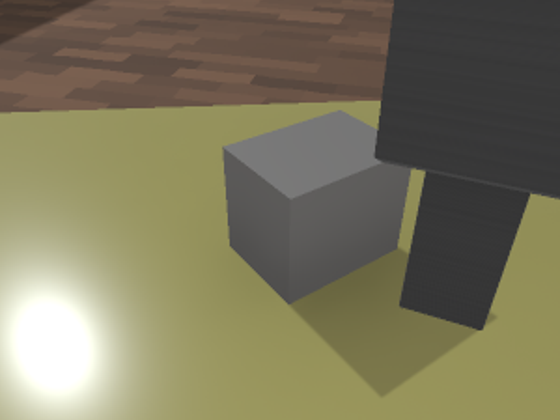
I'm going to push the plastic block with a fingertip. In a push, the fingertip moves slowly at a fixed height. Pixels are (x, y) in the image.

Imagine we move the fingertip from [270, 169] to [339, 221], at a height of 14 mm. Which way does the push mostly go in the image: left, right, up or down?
right

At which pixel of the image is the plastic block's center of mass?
[315, 201]

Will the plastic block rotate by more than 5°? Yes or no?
Yes
